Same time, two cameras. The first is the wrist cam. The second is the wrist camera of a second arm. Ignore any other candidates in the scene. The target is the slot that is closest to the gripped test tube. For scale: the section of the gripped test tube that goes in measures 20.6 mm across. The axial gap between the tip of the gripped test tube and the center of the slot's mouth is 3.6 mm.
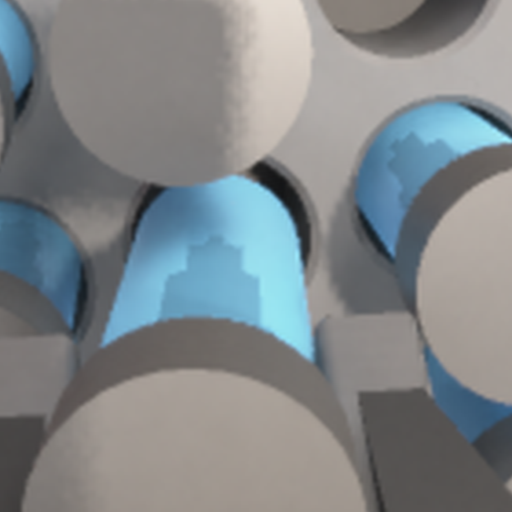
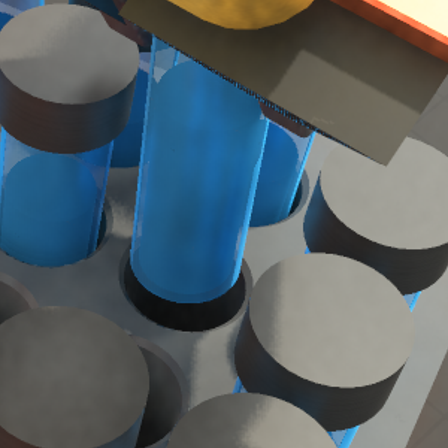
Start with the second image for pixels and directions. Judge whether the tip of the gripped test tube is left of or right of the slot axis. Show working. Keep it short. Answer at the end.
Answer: Tip at (184, 264), slot at (185, 278)
Gap along the axis ≈ 3.6 mm
Pushed straight in, it lands at (181, 276)
Its miss has a component of 4.5 px left
Scale that way ≈ 5.3 px/mm
Offset = 4.5 / 5.3 = 0.8 mm
Answer: left
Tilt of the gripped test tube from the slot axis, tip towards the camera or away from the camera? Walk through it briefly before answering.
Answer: Tip at (184, 264)
30 mm back along its center line: (201, 149)
If it were straight, that would be at (212, 155)
The difference has a component of 3.4 px away from the camera
At about 4.22 px/mm, that's 3.4 / 4.22 = 0.8 mm
Its rear end leans asin(0.8 / 30) = 2° that way, so its tip points towards the camera
Answer: towards
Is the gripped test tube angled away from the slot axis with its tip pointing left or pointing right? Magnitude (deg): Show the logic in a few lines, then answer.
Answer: Tip at (184, 264)
30 mm back along its center line: (201, 149)
If it were straight, that would be at (212, 155)
The difference has a component of 11.7 px left
At about 5.88 px/mm, that's 11.7 / 5.88 = 2.0 mm
Its rear end leans asin(2.0 / 30) = 4° that way, so its tip points right
Answer: right, 4 degrees
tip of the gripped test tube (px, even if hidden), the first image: (216, 251)
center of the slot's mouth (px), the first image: (221, 242)
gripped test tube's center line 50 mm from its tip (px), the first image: (205, 395)
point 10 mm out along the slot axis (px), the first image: (226, 263)
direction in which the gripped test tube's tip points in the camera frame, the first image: [0.03, -0.20, 0.98]
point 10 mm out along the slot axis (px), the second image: (194, 244)
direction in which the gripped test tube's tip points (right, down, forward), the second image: [0.00, 0.64, 0.77]
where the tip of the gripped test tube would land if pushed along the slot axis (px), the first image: (215, 244)
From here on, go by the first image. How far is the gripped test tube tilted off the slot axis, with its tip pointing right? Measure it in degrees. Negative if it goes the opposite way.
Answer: 4
